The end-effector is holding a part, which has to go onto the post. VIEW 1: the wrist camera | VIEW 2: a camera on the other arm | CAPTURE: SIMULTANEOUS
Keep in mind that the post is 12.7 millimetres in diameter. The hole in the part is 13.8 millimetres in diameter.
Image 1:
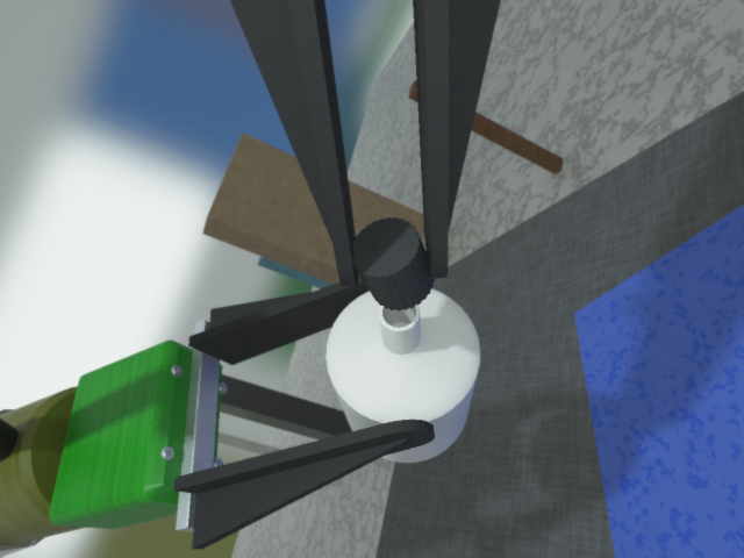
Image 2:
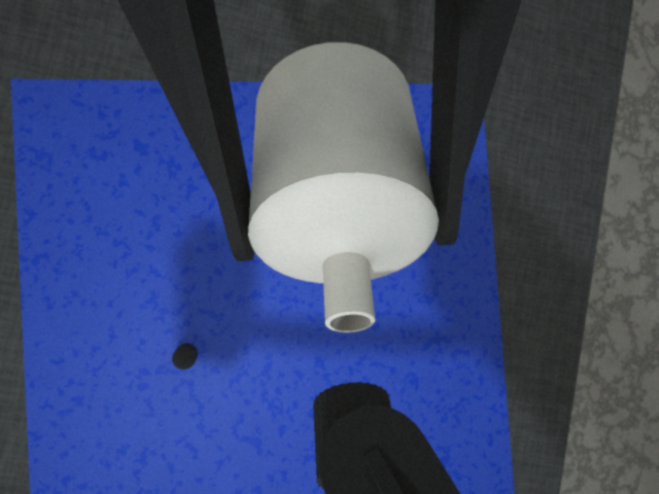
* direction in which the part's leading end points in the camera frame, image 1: [0.32, 0.52, 0.79]
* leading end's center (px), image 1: (402, 281)
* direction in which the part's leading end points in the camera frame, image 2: [-0.07, -0.69, 0.72]

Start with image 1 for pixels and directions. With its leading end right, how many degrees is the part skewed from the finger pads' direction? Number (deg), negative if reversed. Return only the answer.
13
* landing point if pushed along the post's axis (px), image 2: (345, 325)
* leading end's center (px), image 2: (351, 401)

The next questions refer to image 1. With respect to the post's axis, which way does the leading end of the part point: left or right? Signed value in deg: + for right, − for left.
14

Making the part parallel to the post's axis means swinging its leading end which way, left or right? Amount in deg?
left, 14 degrees
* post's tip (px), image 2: (350, 323)
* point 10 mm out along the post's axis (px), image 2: (353, 361)
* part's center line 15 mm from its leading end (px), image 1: (386, 250)
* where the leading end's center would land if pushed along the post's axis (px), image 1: (404, 315)

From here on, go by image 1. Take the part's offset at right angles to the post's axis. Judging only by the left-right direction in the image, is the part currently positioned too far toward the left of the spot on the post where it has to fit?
No
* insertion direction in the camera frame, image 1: [0.08, 0.54, 0.84]

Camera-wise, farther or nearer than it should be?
Nearer

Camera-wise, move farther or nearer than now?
Farther
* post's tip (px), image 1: (399, 312)

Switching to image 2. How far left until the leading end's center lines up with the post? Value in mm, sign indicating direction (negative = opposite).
-1

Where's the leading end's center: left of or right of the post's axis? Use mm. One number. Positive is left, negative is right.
1
